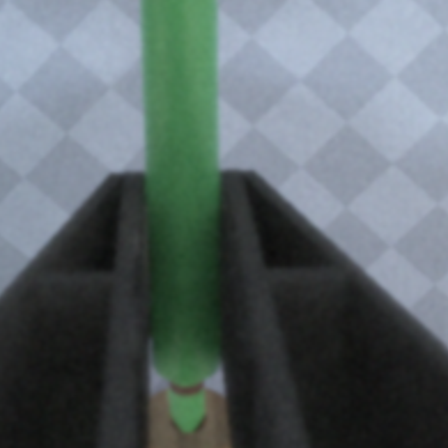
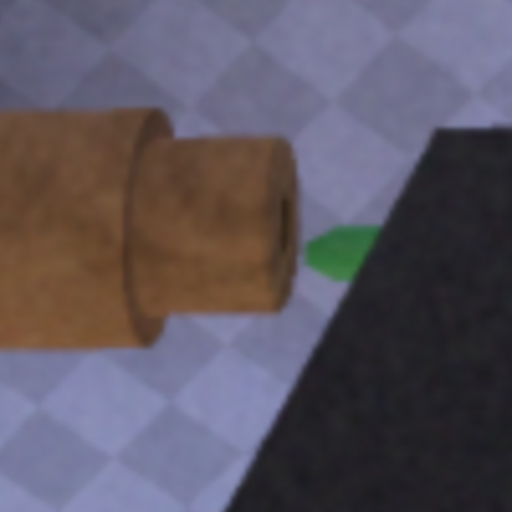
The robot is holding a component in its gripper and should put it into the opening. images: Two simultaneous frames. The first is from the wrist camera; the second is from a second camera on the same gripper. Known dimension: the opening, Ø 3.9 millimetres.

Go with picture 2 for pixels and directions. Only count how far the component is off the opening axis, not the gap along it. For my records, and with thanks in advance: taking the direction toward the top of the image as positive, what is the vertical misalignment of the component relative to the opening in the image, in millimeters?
-2.0 mm
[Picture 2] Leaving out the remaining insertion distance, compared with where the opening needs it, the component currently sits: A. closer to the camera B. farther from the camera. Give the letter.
A
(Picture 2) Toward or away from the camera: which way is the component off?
Toward the camera
